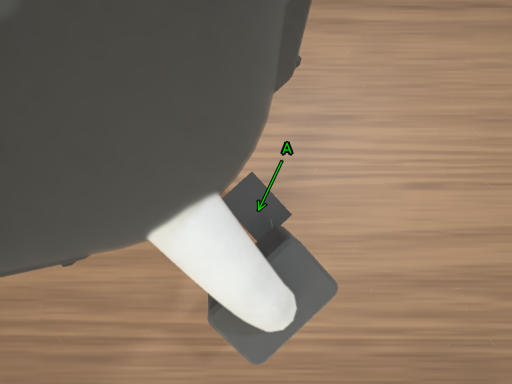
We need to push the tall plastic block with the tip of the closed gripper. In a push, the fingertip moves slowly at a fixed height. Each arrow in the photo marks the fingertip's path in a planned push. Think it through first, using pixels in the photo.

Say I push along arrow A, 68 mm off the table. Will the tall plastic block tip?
Center of mass: [256, 211]
Path: [281, 161] to [258, 210]
The push is 68 mm up, and the edge of the base is 11 mm past the center of mass.
Tipping takes table friction over about 0.2, and most tables have more.
Answer: Yes
